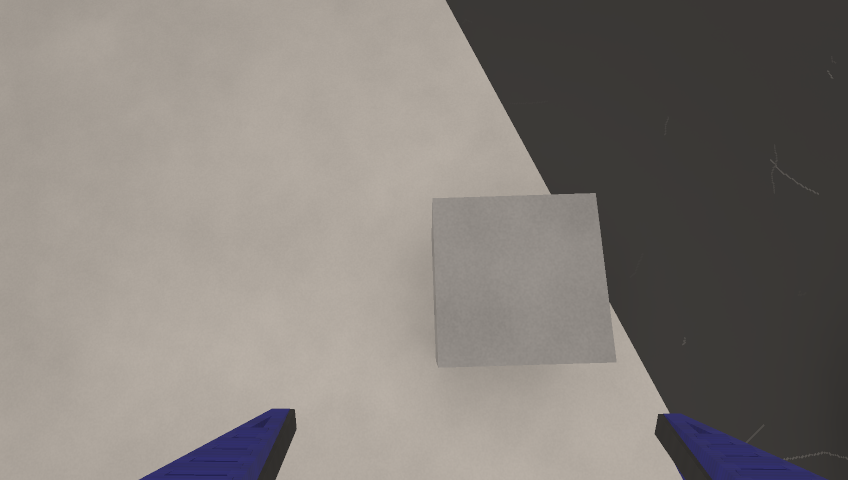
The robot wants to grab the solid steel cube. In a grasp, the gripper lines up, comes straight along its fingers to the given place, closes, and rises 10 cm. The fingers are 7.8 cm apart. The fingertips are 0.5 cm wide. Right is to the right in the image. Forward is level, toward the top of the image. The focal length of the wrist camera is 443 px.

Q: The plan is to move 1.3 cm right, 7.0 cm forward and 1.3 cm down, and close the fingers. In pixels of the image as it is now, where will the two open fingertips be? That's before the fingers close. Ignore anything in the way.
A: (371, 147) and (648, 149)

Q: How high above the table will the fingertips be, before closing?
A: 5.4 cm

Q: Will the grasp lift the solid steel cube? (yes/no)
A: no
